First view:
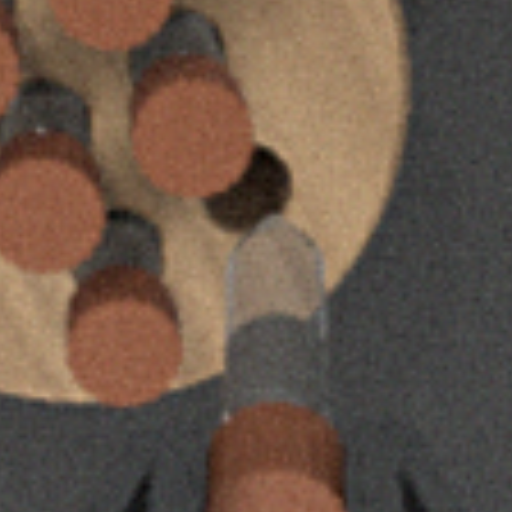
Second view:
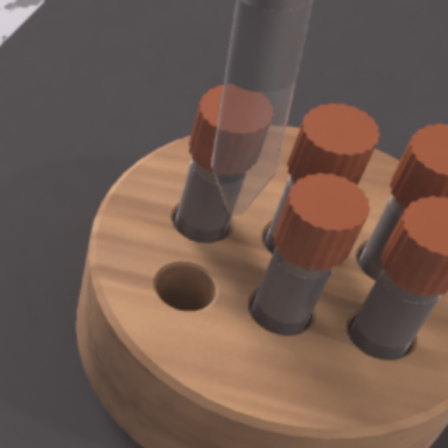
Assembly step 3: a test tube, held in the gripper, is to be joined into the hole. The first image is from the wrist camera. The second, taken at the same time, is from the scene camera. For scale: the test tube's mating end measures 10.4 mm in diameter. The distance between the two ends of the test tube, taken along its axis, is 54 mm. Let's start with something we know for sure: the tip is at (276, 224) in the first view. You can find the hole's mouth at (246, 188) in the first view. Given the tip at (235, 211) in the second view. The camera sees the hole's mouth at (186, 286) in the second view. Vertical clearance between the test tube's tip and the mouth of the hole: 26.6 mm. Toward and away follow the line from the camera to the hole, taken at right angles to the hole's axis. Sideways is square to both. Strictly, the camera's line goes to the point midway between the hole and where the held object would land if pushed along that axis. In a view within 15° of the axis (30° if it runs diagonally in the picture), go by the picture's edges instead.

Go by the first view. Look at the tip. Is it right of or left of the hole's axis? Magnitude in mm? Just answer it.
right, 2.2 mm

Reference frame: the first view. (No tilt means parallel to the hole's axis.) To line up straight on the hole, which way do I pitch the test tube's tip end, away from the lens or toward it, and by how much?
Away from the lens, 8°

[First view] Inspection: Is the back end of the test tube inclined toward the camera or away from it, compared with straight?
The back end is inclined 8° away from the camera.

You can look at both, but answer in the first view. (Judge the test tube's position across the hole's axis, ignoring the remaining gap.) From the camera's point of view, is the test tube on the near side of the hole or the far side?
The near side.

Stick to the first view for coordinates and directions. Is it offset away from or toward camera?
Toward

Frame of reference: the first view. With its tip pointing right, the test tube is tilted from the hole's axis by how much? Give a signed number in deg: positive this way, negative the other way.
8

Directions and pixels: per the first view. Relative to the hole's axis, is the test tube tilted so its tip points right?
yes
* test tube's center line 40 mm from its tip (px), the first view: (275, 436)
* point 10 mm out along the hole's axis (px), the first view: (254, 216)
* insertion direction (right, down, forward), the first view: [-0.10, -0.48, 0.87]
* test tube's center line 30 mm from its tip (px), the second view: (264, 54)
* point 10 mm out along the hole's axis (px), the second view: (196, 253)
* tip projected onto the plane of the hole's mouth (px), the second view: (204, 303)
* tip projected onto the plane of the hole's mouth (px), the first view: (255, 148)
